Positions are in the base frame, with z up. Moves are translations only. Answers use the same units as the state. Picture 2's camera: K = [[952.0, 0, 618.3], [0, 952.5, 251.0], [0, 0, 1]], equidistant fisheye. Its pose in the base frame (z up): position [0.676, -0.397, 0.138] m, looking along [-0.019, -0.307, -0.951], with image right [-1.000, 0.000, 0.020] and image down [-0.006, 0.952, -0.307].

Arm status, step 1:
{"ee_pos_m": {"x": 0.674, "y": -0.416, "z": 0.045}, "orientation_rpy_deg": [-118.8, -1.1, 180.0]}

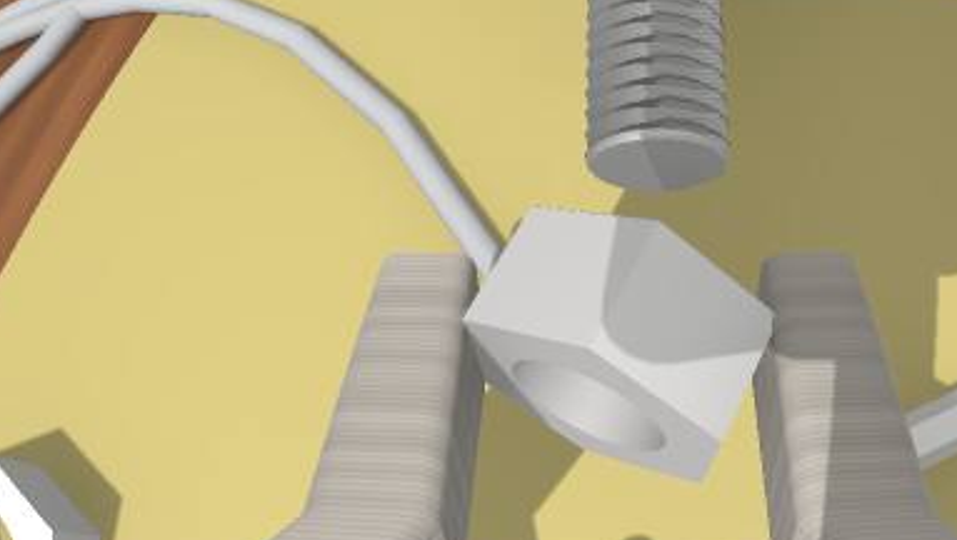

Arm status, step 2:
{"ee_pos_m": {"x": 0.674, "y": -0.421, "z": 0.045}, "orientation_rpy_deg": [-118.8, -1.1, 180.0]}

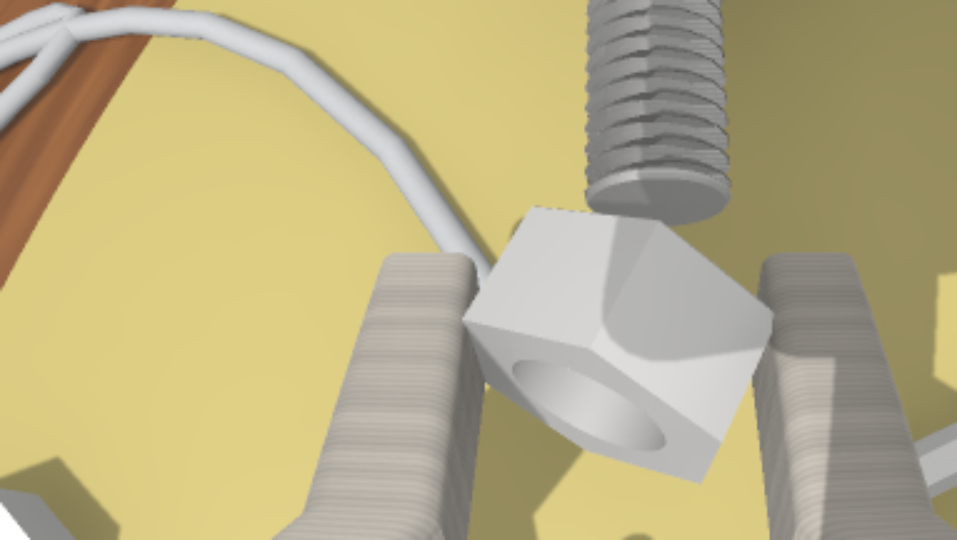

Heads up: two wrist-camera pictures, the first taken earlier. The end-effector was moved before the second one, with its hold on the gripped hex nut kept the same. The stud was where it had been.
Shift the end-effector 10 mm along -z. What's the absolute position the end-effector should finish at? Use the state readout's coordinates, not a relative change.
{"x": 0.674, "y": -0.421, "z": 0.035}
